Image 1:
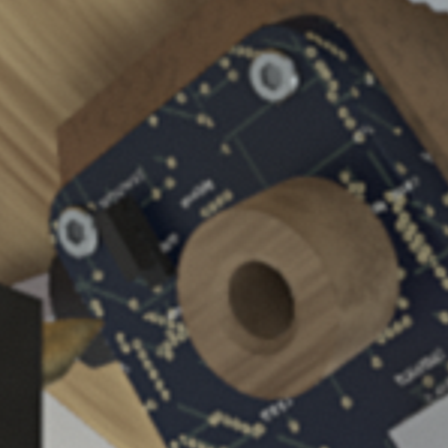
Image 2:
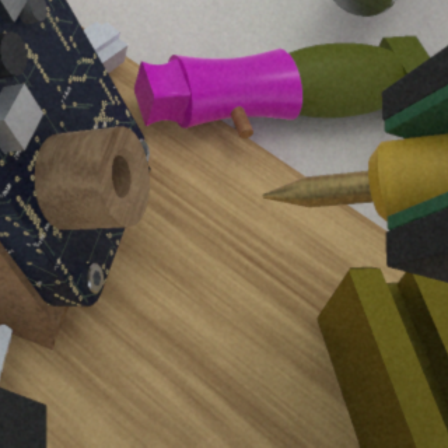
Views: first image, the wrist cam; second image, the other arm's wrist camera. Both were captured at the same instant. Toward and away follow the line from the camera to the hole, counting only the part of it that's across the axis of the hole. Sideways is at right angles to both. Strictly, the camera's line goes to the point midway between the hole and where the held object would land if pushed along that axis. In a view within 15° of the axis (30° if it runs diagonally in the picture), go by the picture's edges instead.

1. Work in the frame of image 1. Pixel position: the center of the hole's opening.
(255,303)
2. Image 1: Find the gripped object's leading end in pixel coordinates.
(99,322)
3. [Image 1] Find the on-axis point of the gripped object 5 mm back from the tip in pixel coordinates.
(65,341)
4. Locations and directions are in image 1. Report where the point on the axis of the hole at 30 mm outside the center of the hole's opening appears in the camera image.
(80,408)
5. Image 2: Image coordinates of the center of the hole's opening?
(125,176)
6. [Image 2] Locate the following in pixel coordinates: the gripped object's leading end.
(263,196)
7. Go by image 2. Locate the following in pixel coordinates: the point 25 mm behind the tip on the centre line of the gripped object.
(418,182)
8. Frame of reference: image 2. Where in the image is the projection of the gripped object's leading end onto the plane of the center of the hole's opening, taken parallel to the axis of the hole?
(133,204)
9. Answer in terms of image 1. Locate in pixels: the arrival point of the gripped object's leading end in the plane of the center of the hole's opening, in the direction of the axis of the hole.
(242,246)
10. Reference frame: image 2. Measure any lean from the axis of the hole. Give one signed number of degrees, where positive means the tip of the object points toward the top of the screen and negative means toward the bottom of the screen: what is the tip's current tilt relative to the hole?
-2
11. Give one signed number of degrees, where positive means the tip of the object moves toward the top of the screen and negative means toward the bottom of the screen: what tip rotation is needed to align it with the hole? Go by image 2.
2
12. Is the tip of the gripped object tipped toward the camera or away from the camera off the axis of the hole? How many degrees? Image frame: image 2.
Toward, 1°
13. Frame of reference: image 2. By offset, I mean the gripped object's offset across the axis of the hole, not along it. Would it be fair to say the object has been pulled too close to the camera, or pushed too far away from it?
pushed
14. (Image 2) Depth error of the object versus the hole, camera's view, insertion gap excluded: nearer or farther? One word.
farther
